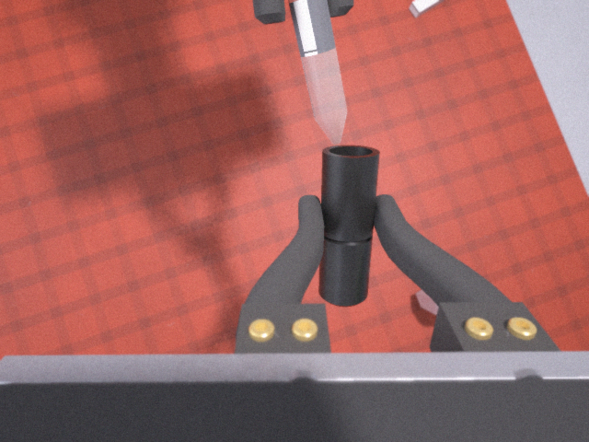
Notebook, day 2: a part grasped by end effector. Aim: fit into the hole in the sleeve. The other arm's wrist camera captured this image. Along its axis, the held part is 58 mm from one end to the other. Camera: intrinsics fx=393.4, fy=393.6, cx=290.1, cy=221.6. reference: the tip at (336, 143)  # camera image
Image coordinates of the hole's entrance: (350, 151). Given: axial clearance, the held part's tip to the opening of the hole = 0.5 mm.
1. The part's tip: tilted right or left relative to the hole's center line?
right
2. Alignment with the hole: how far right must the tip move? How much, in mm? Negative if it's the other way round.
+5
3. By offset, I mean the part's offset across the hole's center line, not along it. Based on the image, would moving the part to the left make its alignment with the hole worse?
Yes
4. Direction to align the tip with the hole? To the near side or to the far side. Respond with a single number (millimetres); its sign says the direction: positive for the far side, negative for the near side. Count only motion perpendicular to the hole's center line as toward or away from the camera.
-9
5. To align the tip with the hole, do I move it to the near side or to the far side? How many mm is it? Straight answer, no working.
near side, 9 mm
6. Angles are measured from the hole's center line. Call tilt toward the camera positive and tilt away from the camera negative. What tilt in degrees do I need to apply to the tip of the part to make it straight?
+7°
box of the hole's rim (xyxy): [329, 146, 372, 156]
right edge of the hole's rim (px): (372, 151)
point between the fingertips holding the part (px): (304, 19)
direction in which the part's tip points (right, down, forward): [0.25, 0.85, 0.46]
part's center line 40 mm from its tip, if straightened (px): (342, 3)
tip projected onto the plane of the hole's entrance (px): (336, 144)
